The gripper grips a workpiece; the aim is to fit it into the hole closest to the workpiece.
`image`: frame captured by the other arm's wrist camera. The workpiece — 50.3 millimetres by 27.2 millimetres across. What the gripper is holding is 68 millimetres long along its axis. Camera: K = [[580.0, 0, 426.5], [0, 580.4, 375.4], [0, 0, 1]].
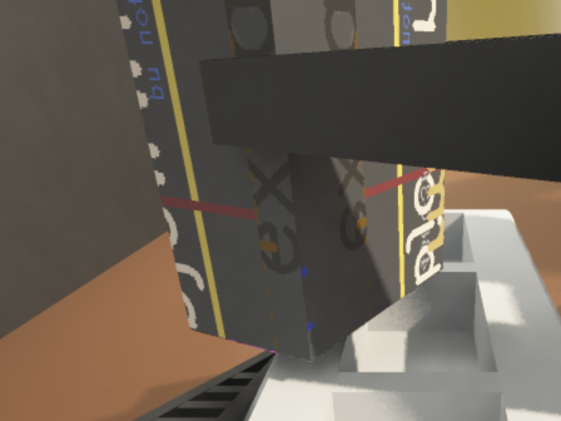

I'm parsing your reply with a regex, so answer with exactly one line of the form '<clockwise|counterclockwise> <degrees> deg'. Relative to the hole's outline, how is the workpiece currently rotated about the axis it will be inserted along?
clockwise 27 deg
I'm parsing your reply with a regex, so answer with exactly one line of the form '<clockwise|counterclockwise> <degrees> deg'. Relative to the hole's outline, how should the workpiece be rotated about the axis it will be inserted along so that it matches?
counterclockwise 27 deg
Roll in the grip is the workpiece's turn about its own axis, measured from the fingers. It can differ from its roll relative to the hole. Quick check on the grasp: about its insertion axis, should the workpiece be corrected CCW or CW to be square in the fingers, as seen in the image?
CCW
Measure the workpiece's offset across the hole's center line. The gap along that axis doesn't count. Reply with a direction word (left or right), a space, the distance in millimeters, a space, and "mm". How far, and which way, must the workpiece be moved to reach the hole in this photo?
right 18.3 mm
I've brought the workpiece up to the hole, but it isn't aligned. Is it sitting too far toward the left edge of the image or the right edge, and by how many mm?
The left edge, 18.3 mm
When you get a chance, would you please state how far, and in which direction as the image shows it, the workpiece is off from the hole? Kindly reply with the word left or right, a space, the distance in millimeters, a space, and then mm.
left 18.3 mm
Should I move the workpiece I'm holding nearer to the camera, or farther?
I should move it farther.
